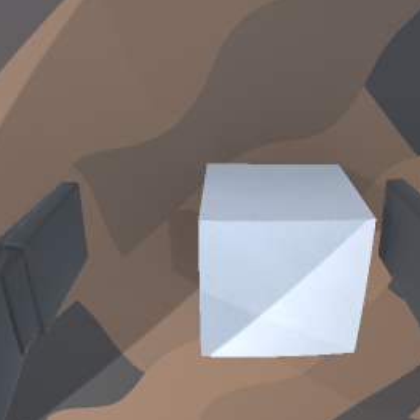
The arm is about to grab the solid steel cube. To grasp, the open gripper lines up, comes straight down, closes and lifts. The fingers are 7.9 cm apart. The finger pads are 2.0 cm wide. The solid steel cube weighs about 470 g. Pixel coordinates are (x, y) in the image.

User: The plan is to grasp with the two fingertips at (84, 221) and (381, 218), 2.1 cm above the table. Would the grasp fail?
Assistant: No.
